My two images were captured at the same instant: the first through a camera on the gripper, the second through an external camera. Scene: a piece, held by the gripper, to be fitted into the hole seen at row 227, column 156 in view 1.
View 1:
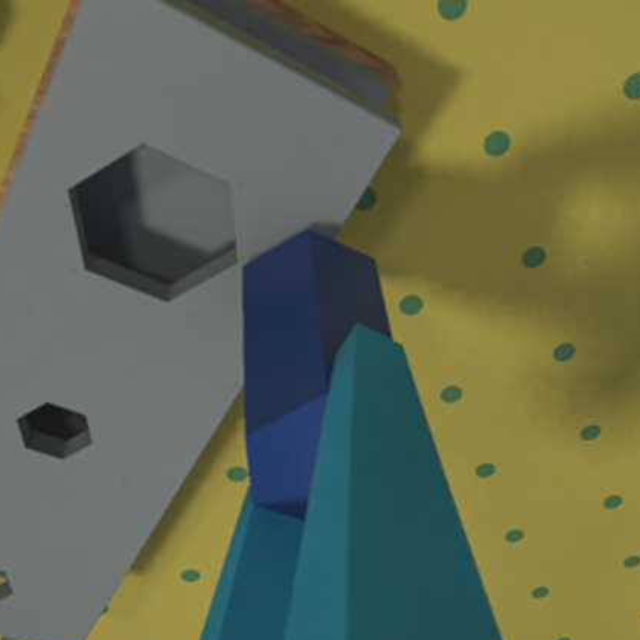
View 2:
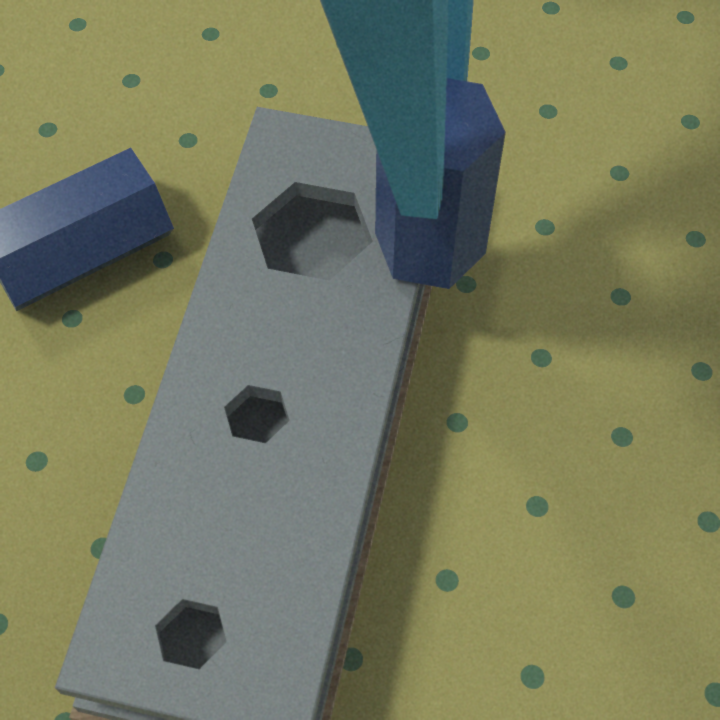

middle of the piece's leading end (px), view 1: (310, 294)
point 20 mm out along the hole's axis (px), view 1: (149, 283)
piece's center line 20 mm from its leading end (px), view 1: (317, 352)
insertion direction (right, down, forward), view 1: [-0.12, -0.65, 0.75]
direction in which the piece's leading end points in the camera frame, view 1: [-0.12, -0.65, 0.75]
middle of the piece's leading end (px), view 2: (430, 243)
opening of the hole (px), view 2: (311, 230)
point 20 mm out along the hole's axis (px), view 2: (308, 186)
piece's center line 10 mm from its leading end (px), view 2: (432, 222)
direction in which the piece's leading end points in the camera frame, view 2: [0.00, 0.48, 0.88]
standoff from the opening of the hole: 2.5 mm
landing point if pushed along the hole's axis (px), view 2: (429, 248)
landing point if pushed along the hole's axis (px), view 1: (309, 288)

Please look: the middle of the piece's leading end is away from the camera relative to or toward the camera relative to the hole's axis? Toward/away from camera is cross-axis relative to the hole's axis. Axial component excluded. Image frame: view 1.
away

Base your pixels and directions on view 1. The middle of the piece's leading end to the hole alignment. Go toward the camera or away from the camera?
toward

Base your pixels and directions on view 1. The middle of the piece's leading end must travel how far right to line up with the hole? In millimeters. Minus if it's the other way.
-30.5

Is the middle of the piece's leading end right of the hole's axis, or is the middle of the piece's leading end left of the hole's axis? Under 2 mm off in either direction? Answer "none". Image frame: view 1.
right

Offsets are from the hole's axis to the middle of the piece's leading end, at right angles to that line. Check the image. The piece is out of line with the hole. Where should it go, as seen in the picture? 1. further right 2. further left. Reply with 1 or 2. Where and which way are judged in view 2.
2

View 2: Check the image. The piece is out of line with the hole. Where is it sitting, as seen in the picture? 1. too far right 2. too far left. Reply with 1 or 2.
1
